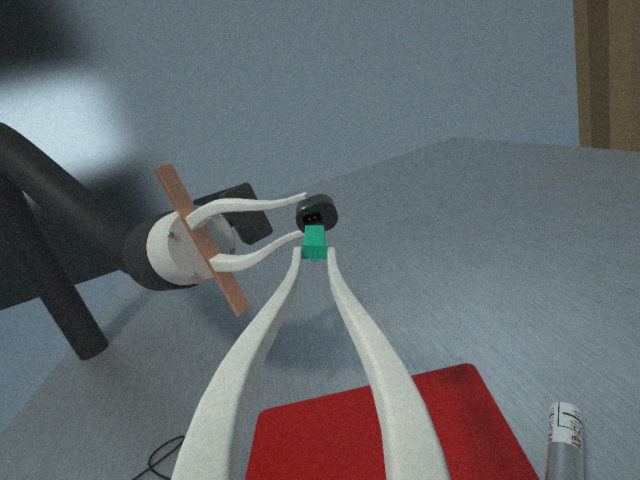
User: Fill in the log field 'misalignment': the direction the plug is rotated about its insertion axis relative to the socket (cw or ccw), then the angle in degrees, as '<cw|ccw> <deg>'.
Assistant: cw 17.4

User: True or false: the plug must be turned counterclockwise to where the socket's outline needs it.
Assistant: True

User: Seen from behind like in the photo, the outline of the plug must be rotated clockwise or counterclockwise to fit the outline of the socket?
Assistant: counterclockwise

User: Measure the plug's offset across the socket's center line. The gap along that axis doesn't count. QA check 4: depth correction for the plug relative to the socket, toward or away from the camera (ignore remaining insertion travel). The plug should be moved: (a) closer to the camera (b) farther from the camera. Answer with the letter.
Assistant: a

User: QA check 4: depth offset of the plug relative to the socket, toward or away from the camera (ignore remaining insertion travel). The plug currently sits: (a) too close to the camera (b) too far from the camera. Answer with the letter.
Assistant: b

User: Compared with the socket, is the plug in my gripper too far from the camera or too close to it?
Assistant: It's too far from the camera.

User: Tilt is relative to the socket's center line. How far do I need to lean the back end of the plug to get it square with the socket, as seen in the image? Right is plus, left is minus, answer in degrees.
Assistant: 2.3°

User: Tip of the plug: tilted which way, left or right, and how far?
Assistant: 2.3° to the right

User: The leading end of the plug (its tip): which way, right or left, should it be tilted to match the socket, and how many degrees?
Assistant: Left, 2.3°
